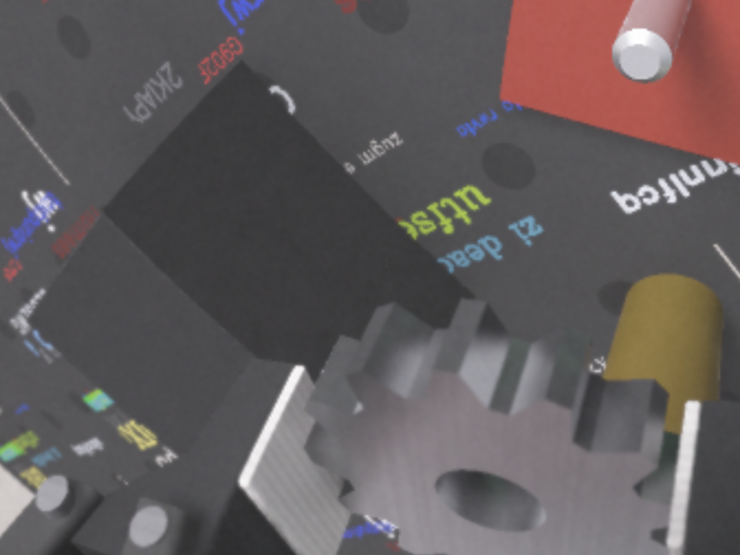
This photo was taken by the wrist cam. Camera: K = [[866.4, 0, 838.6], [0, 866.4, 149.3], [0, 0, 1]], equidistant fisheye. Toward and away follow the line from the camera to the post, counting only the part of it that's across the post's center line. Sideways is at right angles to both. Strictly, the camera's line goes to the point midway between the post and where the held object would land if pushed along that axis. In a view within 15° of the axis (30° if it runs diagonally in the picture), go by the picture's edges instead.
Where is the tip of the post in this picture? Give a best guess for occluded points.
(639, 61)
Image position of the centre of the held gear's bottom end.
(509, 436)
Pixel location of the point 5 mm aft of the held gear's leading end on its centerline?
(498, 472)
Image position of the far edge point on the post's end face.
(633, 78)
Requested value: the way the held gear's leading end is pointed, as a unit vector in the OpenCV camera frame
[-0.01, -0.57, 0.82]
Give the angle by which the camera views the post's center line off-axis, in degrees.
32
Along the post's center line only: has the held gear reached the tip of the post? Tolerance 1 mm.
no
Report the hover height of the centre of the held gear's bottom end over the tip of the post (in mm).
84.9
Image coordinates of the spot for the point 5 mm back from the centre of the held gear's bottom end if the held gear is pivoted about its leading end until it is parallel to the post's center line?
(498, 472)
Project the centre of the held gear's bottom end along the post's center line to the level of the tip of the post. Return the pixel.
(639, 56)
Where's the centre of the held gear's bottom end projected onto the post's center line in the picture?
(511, 442)
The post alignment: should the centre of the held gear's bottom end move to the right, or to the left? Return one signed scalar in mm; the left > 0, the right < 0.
-0.4
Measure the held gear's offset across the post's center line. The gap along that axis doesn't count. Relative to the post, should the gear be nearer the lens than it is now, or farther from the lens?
Farther
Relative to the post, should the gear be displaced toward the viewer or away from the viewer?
Away from the viewer
